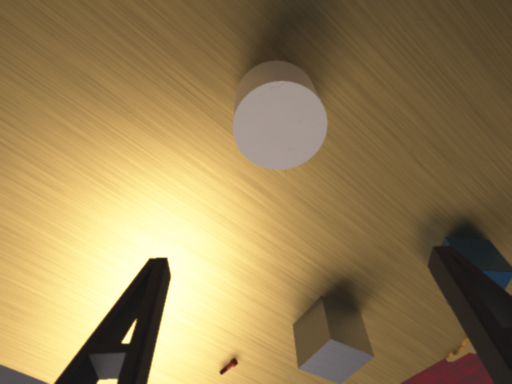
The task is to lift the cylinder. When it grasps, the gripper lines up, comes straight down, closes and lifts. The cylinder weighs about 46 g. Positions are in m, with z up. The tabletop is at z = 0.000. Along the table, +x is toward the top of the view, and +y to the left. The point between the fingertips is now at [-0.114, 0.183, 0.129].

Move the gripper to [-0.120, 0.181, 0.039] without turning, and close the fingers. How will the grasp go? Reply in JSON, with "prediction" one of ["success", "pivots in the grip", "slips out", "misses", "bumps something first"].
{"prediction": "misses"}

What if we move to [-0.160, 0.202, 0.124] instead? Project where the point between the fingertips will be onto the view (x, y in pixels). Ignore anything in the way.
[226, 358]

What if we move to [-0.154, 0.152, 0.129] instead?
[394, 360]
